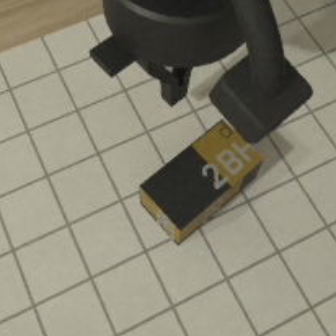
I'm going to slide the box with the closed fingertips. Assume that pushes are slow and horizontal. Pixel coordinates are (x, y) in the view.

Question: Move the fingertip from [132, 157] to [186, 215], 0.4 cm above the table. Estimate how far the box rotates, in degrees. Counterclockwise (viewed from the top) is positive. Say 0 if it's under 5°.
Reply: 38
